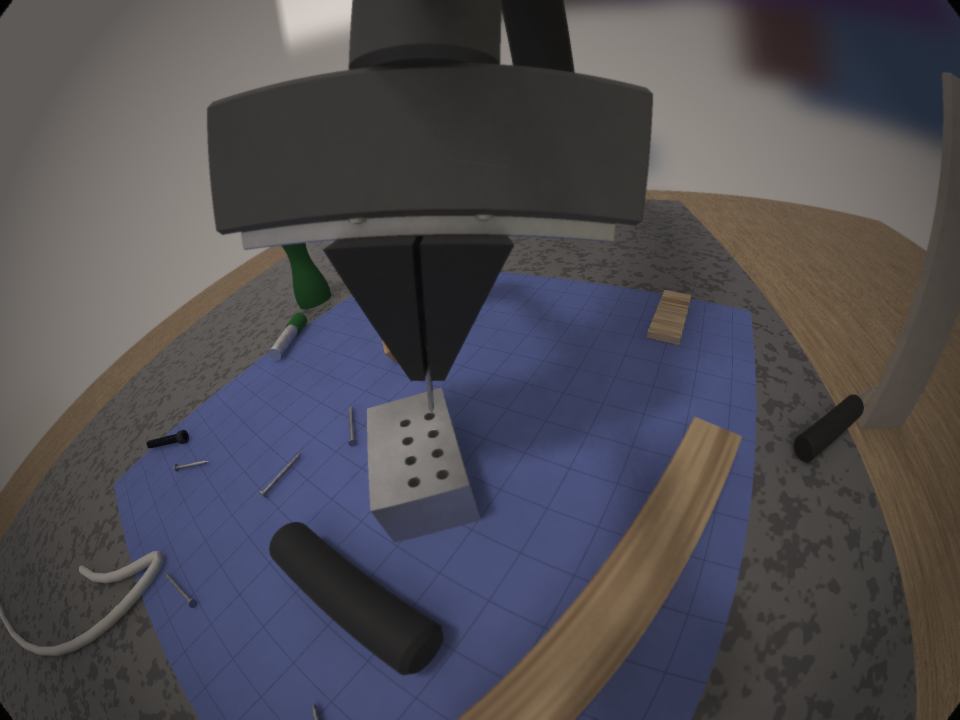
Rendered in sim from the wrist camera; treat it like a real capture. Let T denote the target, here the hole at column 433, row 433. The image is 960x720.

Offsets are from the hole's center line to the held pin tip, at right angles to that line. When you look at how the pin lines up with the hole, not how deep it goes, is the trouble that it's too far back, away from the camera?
Yes
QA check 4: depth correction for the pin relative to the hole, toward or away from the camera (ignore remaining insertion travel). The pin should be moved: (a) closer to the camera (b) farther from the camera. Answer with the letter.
a
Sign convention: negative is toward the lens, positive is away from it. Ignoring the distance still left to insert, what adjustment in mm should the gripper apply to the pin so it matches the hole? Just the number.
-5
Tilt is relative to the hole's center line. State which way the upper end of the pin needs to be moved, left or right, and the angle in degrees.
Left, 12.0 degrees
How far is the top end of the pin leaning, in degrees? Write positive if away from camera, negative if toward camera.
+2.3°
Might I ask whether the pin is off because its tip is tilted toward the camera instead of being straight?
Yes
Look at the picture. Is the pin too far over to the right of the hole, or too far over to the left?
right
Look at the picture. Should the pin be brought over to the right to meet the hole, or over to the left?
left
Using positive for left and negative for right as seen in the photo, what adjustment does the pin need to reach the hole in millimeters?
+2 mm
